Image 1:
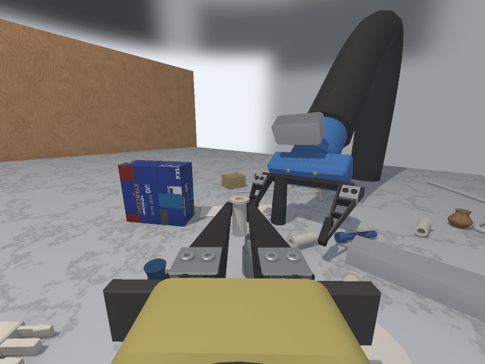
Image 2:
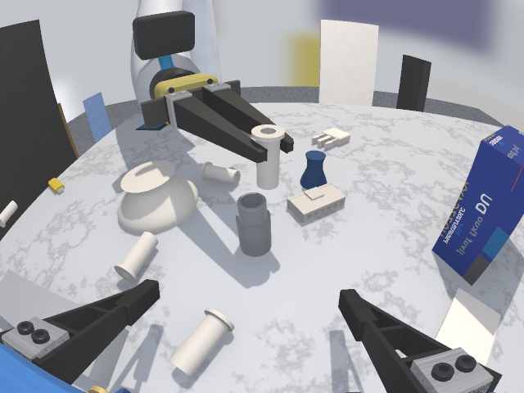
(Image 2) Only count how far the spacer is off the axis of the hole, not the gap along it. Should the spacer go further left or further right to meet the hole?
left
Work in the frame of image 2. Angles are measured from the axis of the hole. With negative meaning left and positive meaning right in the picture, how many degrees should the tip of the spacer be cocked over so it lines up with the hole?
2°
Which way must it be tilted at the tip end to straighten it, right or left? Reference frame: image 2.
right
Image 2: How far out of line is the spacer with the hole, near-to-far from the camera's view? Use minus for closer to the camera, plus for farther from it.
+9 mm
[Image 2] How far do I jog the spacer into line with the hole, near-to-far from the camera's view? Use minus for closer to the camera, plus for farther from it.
-9 mm
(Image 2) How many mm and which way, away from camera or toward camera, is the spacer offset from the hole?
9 mm away from the camera.
